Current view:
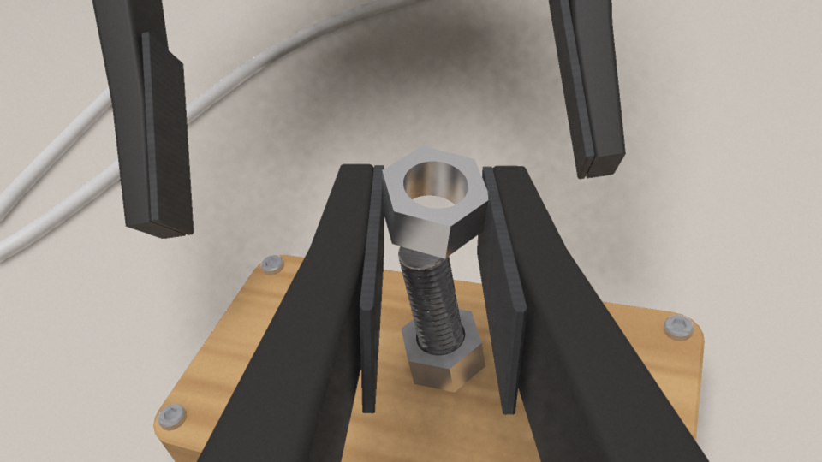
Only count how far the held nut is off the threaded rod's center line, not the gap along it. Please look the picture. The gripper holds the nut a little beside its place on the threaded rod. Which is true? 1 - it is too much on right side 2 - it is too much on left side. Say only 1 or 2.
1
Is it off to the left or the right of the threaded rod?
right
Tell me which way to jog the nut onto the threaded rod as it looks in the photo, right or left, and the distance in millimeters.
Left, 3 millimeters
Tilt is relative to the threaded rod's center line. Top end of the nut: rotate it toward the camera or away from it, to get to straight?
Away
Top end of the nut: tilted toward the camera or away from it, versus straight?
Toward
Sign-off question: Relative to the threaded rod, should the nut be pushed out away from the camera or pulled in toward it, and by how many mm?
Out away from the camera, 7 mm
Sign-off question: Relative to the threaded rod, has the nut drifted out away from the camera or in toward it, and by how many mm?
In toward the camera, 7 mm
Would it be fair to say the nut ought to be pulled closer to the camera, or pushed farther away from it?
pushed
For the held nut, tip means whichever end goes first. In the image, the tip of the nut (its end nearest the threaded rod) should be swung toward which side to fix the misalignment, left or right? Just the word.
right
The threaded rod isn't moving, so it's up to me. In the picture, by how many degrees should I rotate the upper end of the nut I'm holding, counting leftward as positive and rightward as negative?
12°
